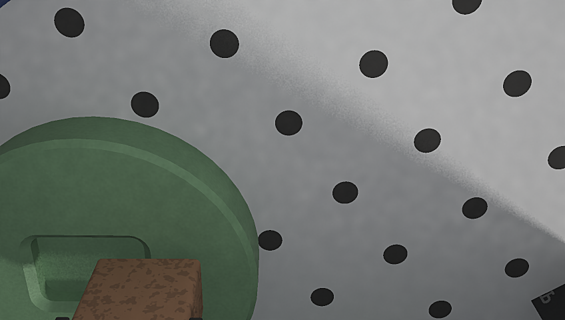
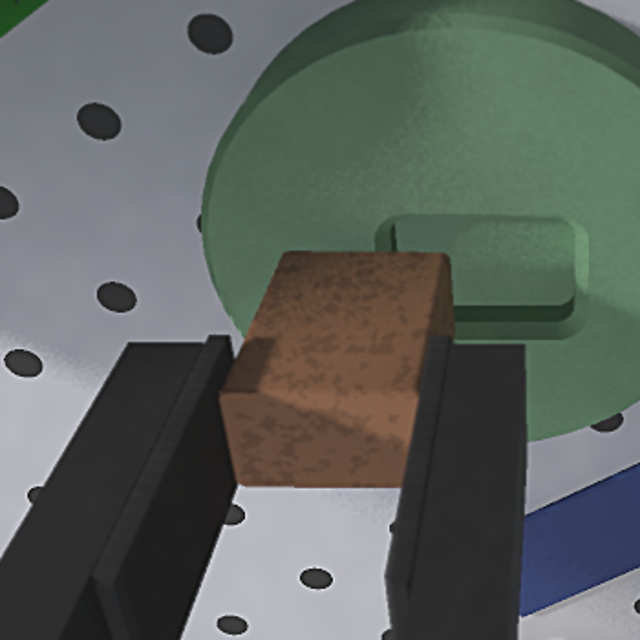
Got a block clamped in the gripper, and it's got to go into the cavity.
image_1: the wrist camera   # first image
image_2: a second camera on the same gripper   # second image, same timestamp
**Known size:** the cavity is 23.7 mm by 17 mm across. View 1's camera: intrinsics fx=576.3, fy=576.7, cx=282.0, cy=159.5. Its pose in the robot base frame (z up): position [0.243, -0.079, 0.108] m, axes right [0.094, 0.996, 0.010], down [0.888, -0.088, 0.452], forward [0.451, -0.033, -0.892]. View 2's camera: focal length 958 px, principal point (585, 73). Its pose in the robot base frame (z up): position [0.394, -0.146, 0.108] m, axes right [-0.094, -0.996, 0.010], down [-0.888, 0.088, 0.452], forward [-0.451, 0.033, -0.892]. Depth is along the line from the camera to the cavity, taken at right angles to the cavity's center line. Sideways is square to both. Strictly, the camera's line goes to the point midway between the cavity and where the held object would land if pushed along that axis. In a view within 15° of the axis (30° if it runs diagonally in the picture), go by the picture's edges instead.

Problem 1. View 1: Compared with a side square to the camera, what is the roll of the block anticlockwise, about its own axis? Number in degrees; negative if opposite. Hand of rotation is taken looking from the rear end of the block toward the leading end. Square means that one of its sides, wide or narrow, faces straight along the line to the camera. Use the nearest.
17
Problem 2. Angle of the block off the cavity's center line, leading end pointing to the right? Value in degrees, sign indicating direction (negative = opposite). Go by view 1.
0
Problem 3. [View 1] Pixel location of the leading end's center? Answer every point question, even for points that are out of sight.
(151, 285)
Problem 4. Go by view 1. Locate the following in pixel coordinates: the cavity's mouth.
(88, 275)
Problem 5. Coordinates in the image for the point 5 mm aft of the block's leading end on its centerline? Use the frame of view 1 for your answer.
(147, 301)
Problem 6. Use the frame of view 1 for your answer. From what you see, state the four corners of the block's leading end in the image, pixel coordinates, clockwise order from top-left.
(96, 257), (200, 258), (203, 312), (105, 312)
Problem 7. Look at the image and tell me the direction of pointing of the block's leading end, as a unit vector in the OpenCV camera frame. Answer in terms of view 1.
[-0.01, -0.45, 0.89]
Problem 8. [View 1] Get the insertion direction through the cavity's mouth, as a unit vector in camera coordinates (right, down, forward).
[-0.01, -0.45, 0.89]
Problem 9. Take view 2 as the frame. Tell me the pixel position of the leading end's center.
(370, 295)
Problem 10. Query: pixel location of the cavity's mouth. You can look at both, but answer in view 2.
(483, 279)
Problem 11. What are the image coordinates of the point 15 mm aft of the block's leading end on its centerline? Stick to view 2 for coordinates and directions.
(344, 384)
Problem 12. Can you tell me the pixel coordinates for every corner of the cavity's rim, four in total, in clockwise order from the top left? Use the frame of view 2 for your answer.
(386, 224), (575, 226), (574, 330), (396, 330)
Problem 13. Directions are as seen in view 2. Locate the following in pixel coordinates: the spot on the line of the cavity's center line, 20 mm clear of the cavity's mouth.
(468, 396)
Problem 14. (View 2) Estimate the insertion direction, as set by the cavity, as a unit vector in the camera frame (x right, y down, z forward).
[-0.01, -0.45, 0.89]
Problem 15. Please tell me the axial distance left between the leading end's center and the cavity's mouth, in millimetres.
3.3 mm
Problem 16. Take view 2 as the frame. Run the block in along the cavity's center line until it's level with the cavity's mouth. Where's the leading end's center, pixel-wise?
(375, 279)
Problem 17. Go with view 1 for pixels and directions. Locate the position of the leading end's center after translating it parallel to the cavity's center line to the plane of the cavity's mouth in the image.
(154, 275)
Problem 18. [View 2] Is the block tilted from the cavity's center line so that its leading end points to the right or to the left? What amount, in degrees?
0°
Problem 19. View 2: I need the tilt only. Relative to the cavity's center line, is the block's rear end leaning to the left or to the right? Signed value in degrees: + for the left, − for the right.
0
